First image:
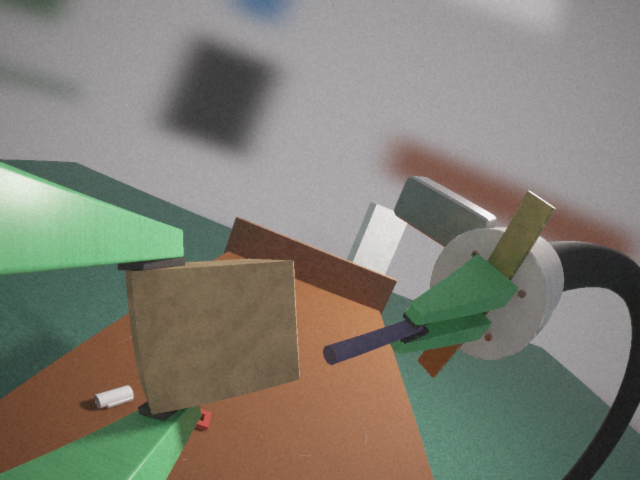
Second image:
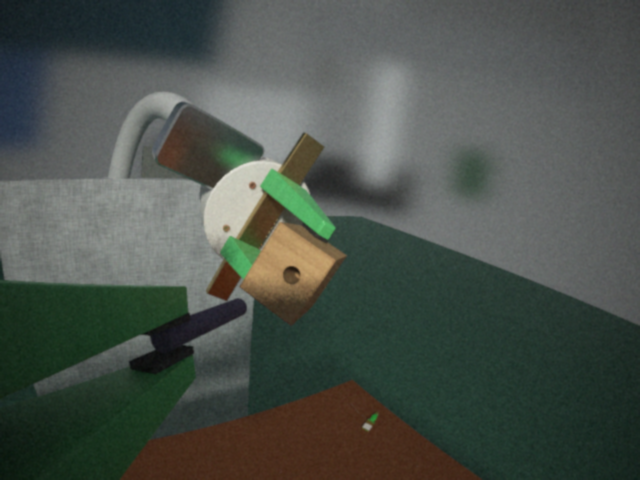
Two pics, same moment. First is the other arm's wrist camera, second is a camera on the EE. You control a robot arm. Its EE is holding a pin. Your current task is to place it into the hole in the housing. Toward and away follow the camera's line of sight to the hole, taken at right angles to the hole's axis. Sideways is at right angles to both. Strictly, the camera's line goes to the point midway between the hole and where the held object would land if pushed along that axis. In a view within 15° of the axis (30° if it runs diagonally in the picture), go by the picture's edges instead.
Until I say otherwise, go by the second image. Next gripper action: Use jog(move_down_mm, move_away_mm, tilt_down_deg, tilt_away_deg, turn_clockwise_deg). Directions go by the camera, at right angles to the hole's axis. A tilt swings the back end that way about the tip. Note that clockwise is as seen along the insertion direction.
jog(-3.4, -18.9, 0, 1, 0)
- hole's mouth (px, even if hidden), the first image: (268, 307)
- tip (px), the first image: (329, 355)
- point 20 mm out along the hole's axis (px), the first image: (320, 299)
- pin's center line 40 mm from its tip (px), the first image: (405, 328)
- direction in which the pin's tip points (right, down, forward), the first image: [-0.80, 0.05, -0.60]
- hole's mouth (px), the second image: (291, 275)
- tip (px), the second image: (238, 307)
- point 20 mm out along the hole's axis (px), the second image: (276, 281)
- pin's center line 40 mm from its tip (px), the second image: (178, 332)
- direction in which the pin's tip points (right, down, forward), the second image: [0.18, 0.01, 0.98]
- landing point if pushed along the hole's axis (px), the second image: (255, 299)
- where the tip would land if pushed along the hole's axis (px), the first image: (284, 367)
